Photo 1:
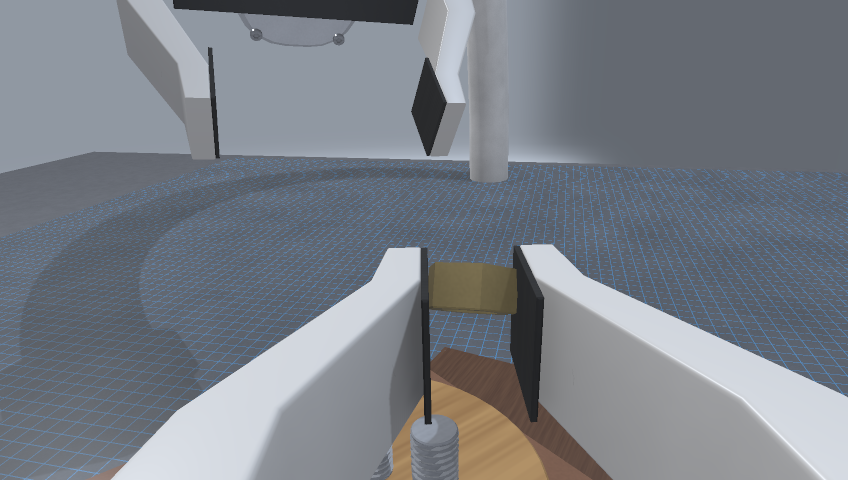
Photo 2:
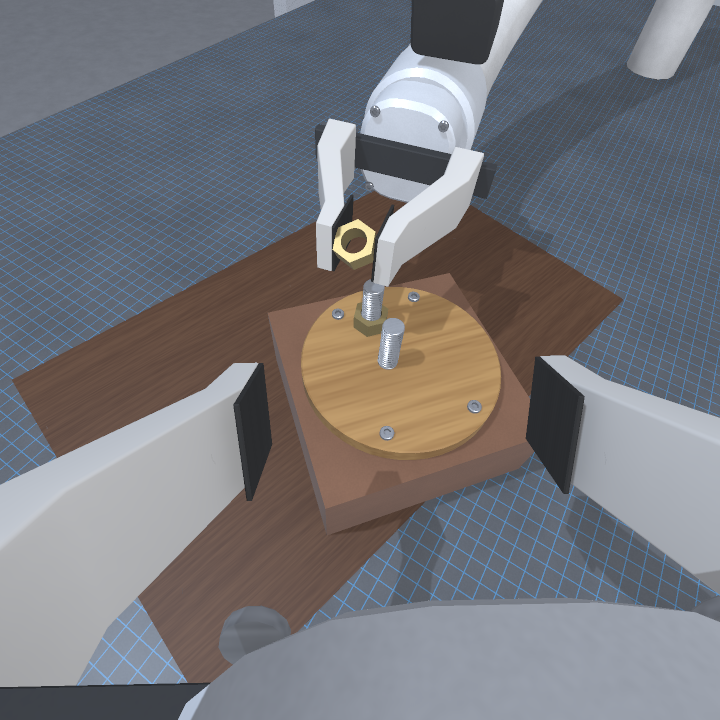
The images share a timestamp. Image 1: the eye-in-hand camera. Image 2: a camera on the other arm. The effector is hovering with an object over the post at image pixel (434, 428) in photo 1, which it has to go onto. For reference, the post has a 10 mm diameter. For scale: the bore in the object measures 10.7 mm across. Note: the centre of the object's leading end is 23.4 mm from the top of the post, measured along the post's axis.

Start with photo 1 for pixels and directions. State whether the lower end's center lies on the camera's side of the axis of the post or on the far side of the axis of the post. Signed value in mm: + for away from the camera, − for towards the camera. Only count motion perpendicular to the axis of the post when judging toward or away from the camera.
5.1

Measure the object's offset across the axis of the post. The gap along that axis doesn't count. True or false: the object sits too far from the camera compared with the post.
True

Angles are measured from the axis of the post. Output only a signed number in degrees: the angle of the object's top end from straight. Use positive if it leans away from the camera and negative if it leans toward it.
29

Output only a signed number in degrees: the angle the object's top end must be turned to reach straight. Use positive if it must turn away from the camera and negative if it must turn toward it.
-29

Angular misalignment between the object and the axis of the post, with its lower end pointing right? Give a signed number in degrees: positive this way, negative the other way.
-4

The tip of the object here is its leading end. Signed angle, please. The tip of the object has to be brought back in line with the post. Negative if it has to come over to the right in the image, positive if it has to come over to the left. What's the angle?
-4°

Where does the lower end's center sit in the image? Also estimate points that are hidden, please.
[469, 311]

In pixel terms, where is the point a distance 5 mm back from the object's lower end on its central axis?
[471, 286]

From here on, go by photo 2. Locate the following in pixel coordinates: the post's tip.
[374, 285]

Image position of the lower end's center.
[358, 249]

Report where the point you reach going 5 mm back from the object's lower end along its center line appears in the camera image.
[355, 244]

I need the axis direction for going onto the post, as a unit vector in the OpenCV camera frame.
[-0.06, 0.58, 0.82]

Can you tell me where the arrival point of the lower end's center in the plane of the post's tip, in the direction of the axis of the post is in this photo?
[355, 288]

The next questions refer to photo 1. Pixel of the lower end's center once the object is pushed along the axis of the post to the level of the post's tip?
[469, 412]
